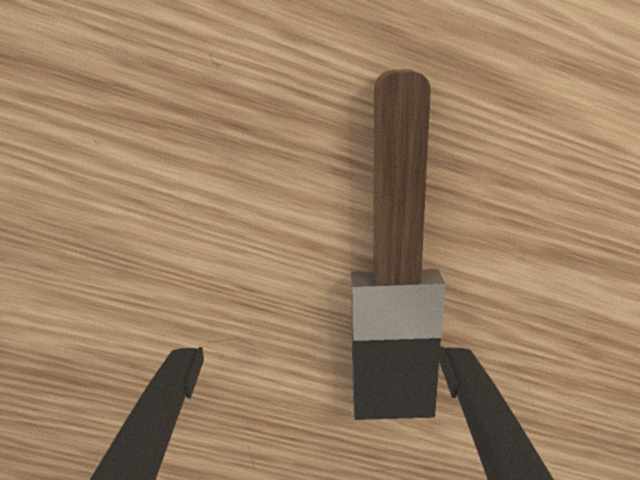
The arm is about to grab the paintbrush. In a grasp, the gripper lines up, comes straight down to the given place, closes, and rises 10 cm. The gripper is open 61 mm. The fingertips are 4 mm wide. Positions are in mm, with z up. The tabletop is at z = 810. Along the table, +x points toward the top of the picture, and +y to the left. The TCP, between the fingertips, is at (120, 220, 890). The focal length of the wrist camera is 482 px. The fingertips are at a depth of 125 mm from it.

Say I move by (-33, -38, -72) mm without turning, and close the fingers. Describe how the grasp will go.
It's held firmly, and lifts cleanly.
